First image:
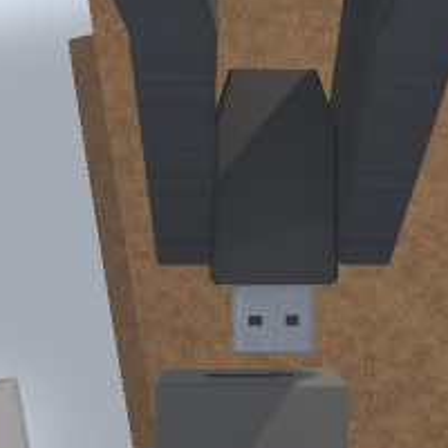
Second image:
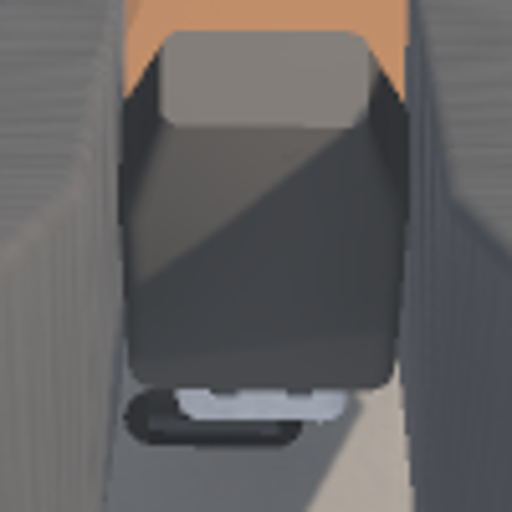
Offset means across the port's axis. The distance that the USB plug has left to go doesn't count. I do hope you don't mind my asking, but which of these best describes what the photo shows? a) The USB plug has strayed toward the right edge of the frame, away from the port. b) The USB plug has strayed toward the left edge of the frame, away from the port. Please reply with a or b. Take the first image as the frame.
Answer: a
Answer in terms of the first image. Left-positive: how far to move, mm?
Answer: 2.4 mm
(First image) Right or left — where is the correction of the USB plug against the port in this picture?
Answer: Left
